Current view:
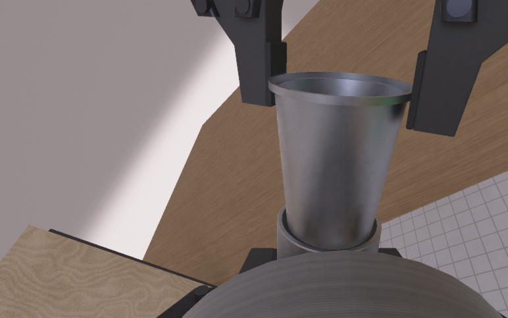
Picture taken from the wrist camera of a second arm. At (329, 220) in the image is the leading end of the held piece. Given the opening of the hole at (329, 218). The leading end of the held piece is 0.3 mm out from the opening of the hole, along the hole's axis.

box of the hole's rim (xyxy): [281, 194, 376, 249]
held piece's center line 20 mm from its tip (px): (333, 168)
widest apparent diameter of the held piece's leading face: 84 px
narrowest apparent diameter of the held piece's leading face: 50 px
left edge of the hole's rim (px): (282, 213)
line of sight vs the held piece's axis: 55°
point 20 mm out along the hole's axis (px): (332, 166)
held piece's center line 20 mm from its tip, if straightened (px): (333, 168)
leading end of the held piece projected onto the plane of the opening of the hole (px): (329, 221)
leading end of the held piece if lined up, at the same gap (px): (329, 217)
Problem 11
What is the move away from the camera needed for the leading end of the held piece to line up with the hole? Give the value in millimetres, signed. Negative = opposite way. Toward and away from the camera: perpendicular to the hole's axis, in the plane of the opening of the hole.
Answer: 2.1
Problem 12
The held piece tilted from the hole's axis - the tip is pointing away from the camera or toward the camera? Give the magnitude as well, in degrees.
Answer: 0°
